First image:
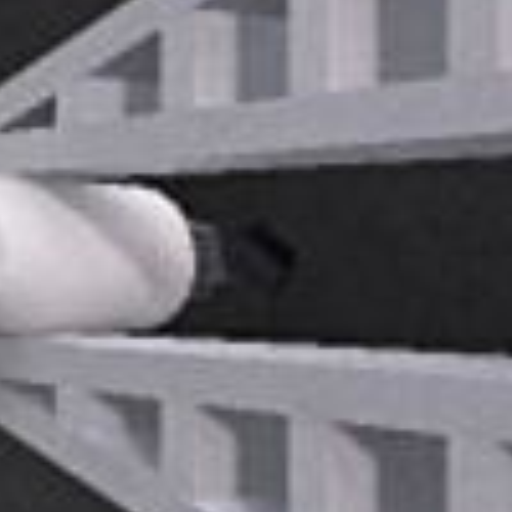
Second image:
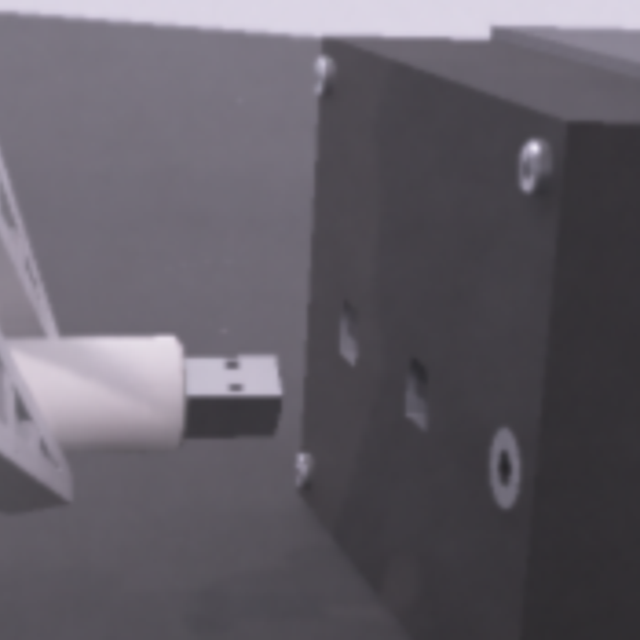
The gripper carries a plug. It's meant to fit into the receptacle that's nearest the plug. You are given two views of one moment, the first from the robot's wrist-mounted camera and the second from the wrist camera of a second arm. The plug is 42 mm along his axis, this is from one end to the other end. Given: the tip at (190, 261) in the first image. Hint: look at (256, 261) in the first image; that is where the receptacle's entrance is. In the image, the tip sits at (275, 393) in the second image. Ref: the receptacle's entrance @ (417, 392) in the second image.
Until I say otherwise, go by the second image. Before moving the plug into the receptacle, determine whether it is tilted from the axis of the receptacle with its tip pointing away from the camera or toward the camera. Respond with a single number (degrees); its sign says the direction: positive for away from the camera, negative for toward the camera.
-1.6
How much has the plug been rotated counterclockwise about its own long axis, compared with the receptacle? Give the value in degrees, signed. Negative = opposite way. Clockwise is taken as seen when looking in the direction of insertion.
-38.4
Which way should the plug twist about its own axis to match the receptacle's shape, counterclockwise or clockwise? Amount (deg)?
Counterclockwise, 38.4°
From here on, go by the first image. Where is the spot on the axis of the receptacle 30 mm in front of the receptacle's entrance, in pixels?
(137, 262)
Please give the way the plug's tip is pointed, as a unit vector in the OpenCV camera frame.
[0.57, 0.02, 0.82]
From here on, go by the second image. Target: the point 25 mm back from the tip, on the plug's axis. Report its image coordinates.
(71, 395)
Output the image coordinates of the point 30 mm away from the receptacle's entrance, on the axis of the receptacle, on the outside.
(181, 396)
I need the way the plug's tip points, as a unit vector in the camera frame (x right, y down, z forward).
[0.98, -0.02, 0.20]
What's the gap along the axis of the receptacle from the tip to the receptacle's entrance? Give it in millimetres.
18.3 mm
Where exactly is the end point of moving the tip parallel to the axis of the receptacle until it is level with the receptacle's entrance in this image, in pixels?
(417, 390)
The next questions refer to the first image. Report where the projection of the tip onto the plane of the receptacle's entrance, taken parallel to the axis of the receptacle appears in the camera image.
(258, 261)
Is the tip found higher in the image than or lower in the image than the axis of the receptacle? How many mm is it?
Higher, 0.1 mm
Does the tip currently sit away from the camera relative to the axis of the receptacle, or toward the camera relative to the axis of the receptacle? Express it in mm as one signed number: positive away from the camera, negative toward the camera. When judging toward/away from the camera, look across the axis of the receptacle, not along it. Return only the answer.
-0.2
